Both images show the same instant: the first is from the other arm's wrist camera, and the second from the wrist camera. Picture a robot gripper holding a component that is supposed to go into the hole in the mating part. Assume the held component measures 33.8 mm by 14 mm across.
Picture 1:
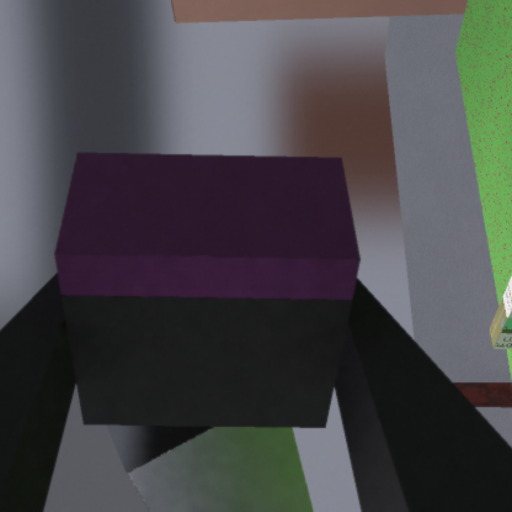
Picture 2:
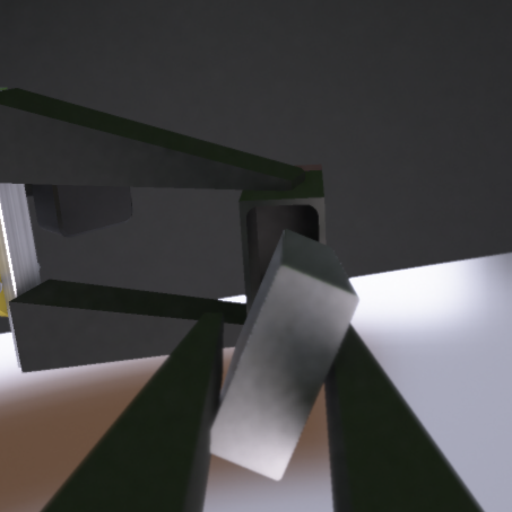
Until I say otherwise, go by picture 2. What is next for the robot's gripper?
Tilt the component's tail end 13 deg to the far side, pivoting on its tip. Roll it 25 deg counterclockwise, as seen from its tail end. Shift the component 2.5 mm to the near side. Then push it straight in.
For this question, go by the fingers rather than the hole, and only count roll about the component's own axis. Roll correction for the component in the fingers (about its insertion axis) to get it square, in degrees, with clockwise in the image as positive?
-21°
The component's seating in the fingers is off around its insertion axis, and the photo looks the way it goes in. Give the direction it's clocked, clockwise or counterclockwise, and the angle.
clockwise, 21°
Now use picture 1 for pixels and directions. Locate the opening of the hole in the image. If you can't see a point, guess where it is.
(205, 372)
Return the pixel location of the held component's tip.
(192, 403)
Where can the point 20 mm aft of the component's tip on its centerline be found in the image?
(212, 453)
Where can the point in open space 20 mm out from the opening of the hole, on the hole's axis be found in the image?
(204, 431)
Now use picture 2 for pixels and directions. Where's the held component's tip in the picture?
(284, 296)
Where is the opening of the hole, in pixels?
(285, 273)
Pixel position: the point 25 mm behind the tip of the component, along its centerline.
(283, 314)
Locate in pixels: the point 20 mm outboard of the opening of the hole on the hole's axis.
(282, 301)
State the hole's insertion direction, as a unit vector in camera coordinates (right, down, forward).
[0.07, -0.33, 0.94]
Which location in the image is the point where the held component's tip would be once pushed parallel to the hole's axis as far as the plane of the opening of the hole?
(285, 282)
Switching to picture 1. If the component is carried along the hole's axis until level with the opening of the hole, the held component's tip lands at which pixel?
(192, 372)
